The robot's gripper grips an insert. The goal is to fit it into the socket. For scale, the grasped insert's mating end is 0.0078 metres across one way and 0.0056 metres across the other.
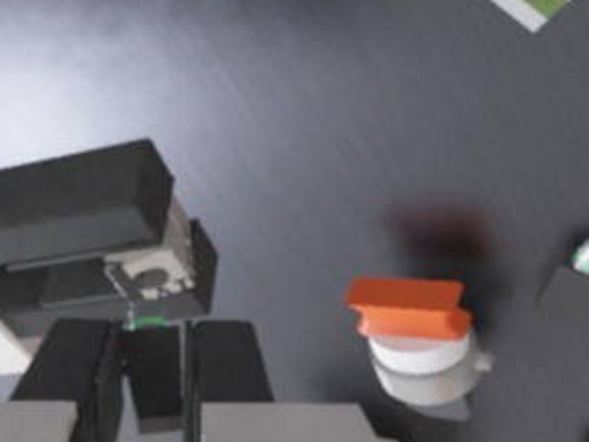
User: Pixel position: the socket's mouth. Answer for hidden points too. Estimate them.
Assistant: (151, 279)
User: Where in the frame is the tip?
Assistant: (146, 304)
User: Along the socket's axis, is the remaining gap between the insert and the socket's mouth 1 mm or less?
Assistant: No
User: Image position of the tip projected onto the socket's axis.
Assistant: (152, 304)
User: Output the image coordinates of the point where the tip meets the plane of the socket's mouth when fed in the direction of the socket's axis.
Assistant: (145, 279)
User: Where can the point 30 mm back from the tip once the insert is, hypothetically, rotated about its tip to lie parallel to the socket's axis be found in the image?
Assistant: (153, 419)
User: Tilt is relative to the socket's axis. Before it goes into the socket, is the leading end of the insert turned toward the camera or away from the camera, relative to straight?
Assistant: away
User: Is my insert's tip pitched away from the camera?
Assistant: Yes.
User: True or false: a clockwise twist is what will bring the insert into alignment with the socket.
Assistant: False
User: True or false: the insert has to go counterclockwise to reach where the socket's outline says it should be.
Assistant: True.
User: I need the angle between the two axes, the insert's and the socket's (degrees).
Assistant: 3 degrees
